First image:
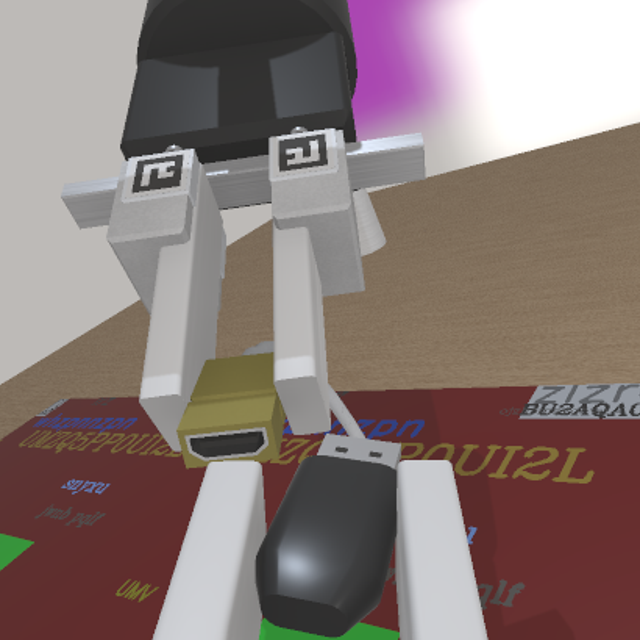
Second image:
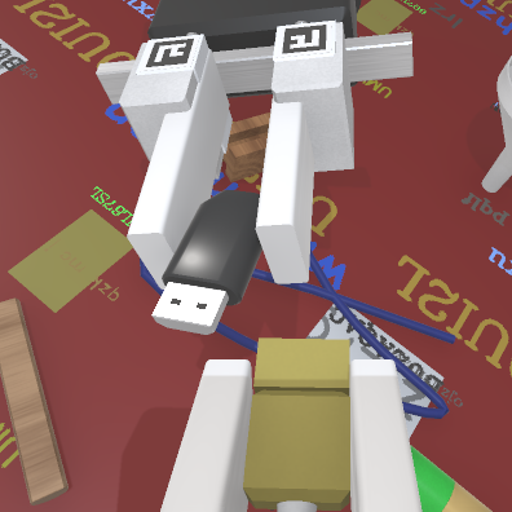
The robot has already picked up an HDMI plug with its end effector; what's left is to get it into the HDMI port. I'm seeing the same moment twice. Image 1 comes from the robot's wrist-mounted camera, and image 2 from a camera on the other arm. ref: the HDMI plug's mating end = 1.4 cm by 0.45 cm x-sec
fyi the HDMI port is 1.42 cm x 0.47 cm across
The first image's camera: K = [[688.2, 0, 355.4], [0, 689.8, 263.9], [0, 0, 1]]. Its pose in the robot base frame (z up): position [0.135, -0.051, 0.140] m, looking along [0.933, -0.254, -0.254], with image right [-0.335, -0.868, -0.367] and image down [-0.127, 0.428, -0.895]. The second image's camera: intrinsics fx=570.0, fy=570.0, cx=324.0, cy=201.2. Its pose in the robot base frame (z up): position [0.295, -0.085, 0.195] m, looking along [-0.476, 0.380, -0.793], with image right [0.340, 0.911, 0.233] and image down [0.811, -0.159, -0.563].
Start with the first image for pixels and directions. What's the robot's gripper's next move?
Swing the HDMI plug's tail end 13 deg to the right and 4 deg nearer to the camera, pivoting on its tip. Twist it 7 deg anticlockwise, as seen from its tail end. Shift the HDMI plug 0.0253 m to the left and 0.0066 m further from the camera. Then guide it straight in.
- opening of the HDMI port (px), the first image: (228, 444)
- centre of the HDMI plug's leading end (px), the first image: (363, 447)
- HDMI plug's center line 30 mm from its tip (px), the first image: (318, 575)
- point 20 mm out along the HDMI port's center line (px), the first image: (206, 518)
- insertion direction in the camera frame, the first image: [0.00, -0.36, 0.93]
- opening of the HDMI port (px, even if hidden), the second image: (305, 348)
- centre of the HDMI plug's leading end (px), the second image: (183, 326)
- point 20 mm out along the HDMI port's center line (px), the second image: (309, 267)
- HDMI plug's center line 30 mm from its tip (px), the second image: (233, 220)
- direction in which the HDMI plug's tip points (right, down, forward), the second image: [-0.26, 0.74, -0.63]
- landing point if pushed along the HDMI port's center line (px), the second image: (179, 347)
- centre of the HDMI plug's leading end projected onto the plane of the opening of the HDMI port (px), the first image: (363, 432)
